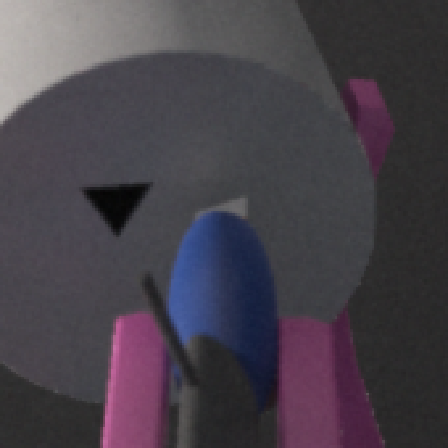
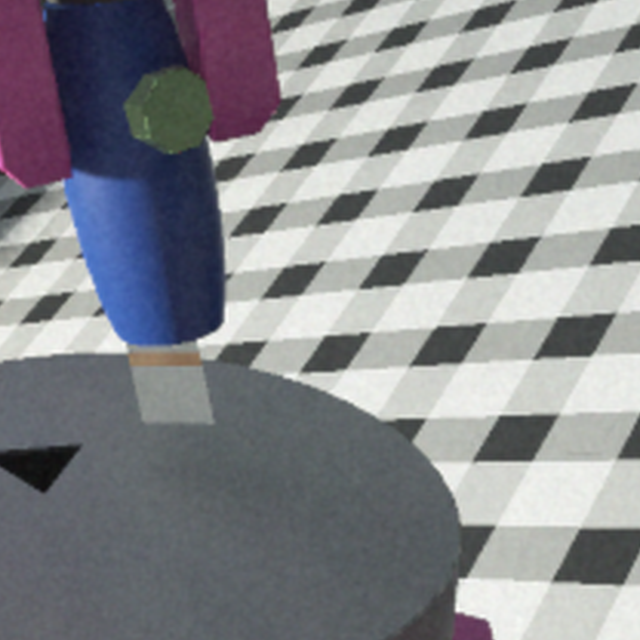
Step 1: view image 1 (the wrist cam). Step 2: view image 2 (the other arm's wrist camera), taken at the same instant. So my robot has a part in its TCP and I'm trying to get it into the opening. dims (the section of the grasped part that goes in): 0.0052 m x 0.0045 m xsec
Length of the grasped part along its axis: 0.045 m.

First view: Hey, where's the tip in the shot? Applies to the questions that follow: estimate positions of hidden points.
(226, 217)
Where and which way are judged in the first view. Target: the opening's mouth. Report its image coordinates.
(116, 203)
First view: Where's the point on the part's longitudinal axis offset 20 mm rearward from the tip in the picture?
(223, 333)
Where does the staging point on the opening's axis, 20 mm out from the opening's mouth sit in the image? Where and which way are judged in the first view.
(143, 342)
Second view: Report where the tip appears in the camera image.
(188, 414)
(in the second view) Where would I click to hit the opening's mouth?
(35, 463)
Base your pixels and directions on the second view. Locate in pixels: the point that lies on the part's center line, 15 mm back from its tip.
(142, 195)
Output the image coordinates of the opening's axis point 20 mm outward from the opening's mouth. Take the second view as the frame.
(32, 174)
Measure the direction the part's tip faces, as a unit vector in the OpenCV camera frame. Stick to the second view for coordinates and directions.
[0.22, 0.94, 0.26]
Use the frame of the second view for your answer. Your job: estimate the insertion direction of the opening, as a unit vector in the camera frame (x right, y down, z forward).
[0.02, 0.93, 0.38]
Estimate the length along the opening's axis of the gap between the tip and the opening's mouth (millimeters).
3 mm
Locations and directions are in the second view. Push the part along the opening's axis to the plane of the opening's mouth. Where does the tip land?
(187, 455)
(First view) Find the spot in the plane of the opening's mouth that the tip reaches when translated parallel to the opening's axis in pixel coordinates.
(221, 198)
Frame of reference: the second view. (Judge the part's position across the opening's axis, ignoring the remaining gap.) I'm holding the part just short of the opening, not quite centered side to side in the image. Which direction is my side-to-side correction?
Leftward.
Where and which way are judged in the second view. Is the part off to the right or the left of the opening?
It's off to the right.
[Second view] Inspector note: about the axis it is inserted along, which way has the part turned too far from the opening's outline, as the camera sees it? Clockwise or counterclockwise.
counterclockwise
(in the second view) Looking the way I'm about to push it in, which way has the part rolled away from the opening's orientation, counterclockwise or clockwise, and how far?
Counterclockwise, 22°.
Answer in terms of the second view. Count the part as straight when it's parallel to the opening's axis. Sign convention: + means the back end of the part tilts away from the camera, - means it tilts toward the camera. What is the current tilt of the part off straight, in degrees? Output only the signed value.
+6
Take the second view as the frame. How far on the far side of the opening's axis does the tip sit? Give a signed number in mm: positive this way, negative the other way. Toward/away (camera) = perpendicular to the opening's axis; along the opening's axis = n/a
1
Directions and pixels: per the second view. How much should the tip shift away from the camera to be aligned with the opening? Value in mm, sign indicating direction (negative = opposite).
-1
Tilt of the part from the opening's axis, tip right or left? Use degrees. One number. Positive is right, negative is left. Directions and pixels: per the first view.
9
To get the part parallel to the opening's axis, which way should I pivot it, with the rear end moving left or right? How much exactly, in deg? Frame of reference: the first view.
Right, 9°
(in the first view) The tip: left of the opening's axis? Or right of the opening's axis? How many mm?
Right, 10 mm
